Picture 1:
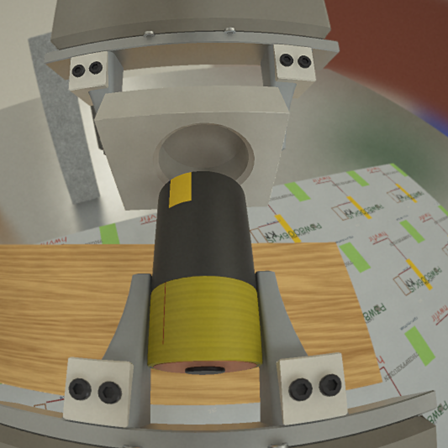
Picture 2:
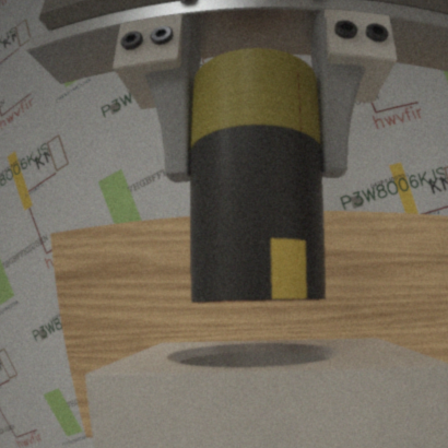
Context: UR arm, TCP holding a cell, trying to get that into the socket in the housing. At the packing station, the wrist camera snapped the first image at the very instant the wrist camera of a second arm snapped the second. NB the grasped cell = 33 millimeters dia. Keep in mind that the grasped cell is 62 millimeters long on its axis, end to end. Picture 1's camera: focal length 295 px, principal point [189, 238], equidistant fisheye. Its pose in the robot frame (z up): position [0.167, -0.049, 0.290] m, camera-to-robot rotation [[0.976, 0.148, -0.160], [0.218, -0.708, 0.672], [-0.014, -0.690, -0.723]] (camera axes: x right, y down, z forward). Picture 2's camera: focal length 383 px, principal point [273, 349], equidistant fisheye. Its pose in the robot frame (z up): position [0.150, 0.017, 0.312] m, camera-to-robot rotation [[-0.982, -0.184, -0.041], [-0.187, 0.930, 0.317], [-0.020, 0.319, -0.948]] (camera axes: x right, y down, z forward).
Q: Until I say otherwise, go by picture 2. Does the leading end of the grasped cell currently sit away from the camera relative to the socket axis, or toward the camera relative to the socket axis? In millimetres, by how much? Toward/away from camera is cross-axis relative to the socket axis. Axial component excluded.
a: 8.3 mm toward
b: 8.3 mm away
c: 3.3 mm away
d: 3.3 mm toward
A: b
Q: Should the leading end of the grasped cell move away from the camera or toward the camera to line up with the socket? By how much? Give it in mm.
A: toward, 8.3 mm
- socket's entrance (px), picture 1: [203, 164]
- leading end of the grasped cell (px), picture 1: [201, 201]
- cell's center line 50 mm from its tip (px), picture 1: [204, 332]
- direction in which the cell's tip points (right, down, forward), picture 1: [0.00, -0.85, 0.53]
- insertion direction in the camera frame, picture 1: [0.00, -0.85, 0.53]
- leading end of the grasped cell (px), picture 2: [258, 301]
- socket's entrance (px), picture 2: [253, 352]
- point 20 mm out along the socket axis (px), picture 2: [251, 264]
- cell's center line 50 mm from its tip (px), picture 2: [255, 114]
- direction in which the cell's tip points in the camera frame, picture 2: [0.02, 0.99, 0.12]
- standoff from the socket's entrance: 11.6 mm
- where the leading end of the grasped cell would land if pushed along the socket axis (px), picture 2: [259, 348]
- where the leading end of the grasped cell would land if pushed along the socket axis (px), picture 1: [201, 179]
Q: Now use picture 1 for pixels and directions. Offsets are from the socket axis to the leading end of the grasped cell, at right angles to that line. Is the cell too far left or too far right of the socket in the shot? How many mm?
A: Left, 1.2 mm
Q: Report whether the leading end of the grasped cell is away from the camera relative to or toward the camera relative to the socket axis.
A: away
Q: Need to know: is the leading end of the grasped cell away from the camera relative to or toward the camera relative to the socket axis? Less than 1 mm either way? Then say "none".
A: away
